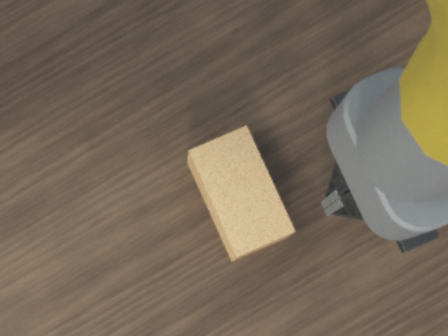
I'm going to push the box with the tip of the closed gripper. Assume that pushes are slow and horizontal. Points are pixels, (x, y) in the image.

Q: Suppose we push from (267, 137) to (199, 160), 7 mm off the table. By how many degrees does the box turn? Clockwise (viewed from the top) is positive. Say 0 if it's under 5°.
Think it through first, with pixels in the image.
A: In the image, it goes mostly left.
The center of mass is at (239, 195).
The push's line passes above the center of mass.
Pushing left, above the center of mass, turns it counterclockwise.
Answer: -42
